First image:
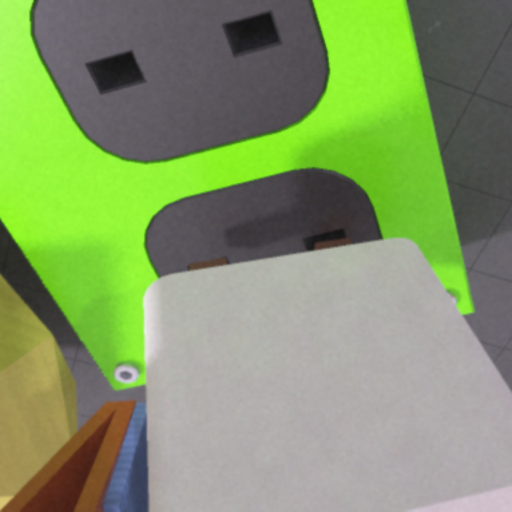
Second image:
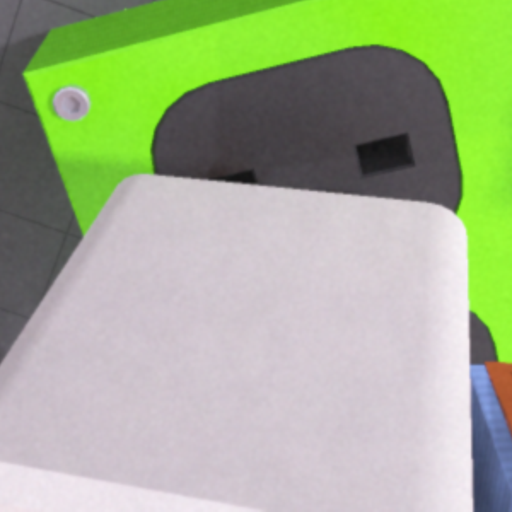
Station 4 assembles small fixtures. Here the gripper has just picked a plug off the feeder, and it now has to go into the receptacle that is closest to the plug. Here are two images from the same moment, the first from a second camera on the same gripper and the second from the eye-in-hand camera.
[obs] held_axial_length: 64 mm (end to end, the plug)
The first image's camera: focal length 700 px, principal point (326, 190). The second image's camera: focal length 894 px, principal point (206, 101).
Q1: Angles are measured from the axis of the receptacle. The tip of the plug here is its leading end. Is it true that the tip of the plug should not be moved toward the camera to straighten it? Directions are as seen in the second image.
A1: Yes
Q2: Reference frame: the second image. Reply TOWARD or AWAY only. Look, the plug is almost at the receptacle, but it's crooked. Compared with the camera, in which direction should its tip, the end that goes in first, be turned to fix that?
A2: AWAY
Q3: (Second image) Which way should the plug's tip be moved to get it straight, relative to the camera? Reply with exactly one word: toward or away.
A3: away
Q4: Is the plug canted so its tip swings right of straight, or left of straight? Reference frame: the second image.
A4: Right
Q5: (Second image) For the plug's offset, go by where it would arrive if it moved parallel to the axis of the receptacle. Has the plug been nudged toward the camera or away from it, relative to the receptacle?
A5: Away from it
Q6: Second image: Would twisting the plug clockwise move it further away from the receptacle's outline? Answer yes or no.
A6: Yes
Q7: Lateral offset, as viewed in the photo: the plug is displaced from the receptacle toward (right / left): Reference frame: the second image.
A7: Left
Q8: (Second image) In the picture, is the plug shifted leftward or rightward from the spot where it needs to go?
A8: It's shifted leftward.
